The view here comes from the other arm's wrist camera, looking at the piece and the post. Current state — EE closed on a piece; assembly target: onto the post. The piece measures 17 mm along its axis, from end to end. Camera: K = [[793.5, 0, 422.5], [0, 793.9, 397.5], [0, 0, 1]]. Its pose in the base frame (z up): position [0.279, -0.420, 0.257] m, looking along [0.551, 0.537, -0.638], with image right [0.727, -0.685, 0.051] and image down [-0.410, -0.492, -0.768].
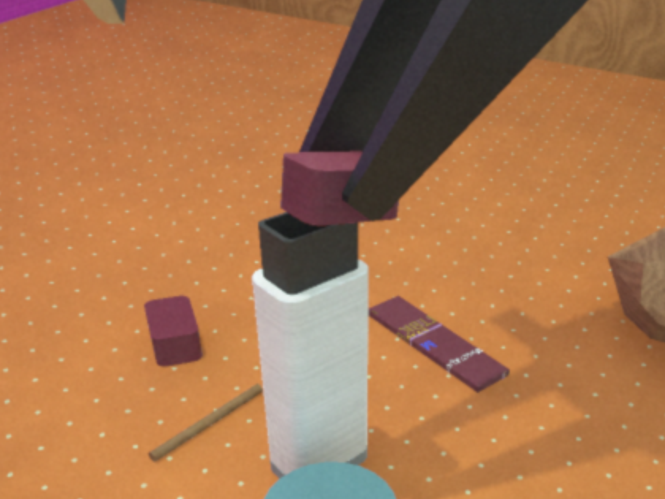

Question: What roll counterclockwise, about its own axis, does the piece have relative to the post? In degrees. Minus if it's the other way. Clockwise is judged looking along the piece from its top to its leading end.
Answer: -5
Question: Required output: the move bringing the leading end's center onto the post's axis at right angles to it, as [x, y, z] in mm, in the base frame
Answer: [-3.2, 13.0, 0.0]
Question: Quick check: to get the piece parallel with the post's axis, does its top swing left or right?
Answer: left
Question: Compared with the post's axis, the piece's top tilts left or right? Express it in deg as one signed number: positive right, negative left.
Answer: 6
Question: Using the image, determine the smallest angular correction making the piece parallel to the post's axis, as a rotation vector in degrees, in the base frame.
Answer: [5, -12, 0]
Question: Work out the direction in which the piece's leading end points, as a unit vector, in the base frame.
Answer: [-0.20, -0.08, -0.98]
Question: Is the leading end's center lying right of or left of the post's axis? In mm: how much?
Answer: right, 10 mm
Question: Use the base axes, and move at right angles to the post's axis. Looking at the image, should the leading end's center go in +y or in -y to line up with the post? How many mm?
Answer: +y, 13 mm
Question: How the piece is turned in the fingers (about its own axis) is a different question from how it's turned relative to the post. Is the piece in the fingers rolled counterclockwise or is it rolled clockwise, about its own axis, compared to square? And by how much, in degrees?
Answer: clockwise, 1°
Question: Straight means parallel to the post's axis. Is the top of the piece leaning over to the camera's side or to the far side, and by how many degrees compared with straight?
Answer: To the far side, 11 degrees.
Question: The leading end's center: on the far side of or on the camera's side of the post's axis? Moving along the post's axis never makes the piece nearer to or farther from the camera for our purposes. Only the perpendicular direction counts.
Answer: camera's side
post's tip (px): (308, 219)
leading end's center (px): (339, 212)
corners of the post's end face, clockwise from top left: (254, 222), (328, 197), (361, 216), (286, 243)
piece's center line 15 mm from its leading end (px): (343, 166)
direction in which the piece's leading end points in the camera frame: [-0.14, 0.87, 0.47]
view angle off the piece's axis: 74°
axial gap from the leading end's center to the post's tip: 7 mm
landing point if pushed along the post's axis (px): (339, 230)
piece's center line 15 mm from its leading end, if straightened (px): (338, 169)
